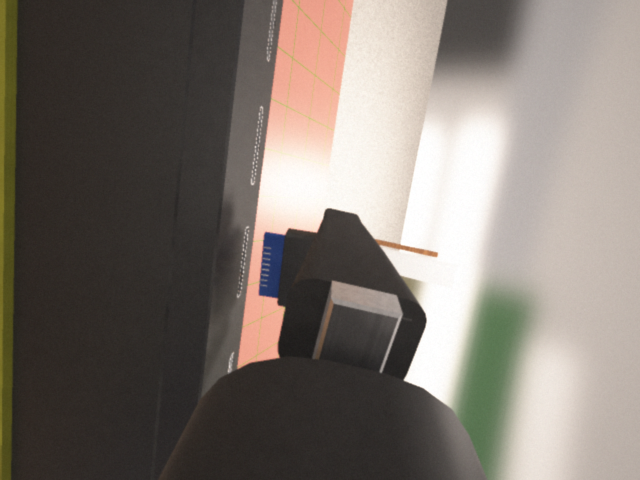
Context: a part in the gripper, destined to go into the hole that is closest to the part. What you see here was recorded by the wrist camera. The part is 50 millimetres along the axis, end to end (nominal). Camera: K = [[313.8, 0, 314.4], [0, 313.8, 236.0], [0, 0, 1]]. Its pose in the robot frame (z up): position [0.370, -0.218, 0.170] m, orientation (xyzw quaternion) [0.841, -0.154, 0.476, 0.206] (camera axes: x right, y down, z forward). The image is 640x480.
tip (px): [261, 264]
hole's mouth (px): [243, 262]
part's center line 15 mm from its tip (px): [292, 269]
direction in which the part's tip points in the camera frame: [-0.99, -0.16, 0.02]
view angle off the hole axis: 76.8°
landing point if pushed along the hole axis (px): [243, 261]
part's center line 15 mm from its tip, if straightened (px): [292, 269]
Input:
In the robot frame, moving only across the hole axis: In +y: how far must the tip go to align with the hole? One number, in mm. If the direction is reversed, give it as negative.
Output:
0.3
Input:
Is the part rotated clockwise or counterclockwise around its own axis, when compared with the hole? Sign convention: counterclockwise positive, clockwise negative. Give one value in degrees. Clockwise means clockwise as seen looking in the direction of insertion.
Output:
11.3
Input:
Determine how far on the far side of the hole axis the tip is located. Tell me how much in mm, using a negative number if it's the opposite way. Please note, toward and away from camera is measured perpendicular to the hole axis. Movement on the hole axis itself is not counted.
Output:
1.0
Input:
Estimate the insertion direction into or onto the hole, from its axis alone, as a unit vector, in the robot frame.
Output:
[-0.41, 0.19, -0.89]
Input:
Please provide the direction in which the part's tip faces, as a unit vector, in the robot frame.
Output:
[-0.41, 0.19, -0.89]
